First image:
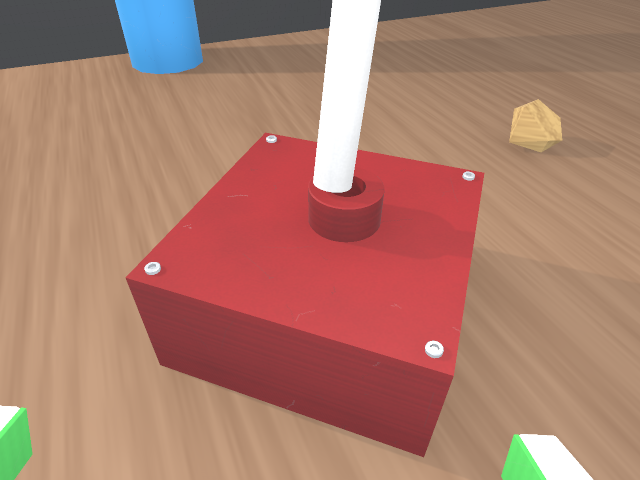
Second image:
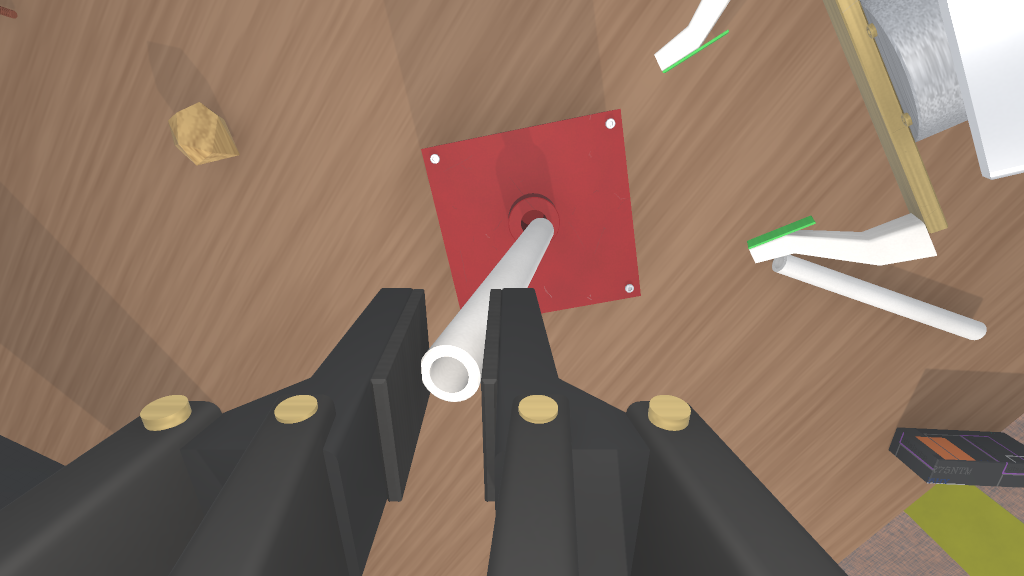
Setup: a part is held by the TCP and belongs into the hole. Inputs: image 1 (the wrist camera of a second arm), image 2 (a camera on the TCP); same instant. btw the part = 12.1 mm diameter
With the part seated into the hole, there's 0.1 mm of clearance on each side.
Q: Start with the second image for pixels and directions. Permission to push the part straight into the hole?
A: No. Swing the part's back end 11° right, pivoting on its leading end. Shift the part 0.0031 m left and 0.0033 m toward the top of the picture. Then guide it straight in.
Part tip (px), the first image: (332, 183)
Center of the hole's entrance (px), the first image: (346, 185)
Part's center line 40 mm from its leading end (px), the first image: (350, 46)
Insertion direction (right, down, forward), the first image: [-0.01, 0.76, 0.65]
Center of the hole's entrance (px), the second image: (534, 223)
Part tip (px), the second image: (540, 230)
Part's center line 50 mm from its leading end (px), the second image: (523, 258)
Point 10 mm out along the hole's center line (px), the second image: (535, 227)
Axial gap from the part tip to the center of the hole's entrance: 0.0013 m
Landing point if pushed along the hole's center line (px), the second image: (540, 230)
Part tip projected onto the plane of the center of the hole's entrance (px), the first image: (332, 187)
